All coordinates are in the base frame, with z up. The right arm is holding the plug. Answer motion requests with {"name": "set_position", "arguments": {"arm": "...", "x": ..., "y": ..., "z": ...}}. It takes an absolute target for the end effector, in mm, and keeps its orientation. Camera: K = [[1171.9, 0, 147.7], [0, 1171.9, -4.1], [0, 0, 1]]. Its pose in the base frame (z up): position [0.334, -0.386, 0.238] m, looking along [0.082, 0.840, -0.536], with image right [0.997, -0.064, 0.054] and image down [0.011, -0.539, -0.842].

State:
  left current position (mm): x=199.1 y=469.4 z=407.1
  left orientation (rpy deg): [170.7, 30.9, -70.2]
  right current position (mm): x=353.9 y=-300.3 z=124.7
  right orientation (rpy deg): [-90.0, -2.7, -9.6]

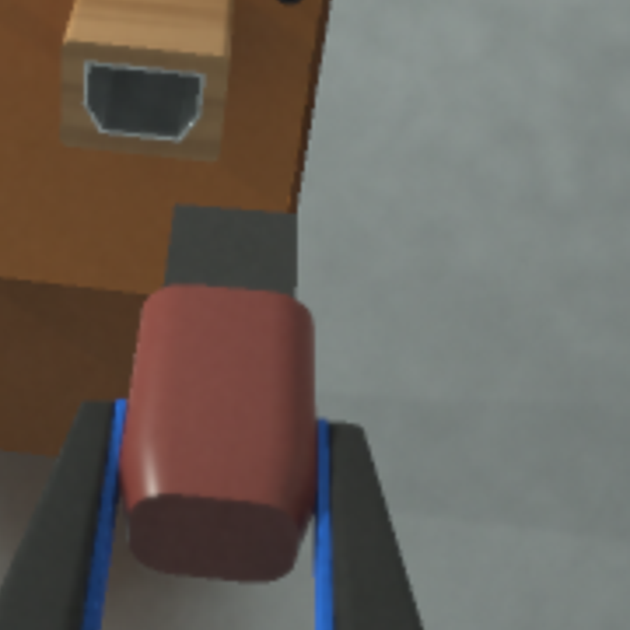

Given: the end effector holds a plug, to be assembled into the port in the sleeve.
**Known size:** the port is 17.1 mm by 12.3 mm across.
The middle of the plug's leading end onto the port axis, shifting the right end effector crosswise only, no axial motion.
{"name": "set_position", "arguments": {"arm": "right", "x": 338.7, "y": -297.7, "z": 127.6}}
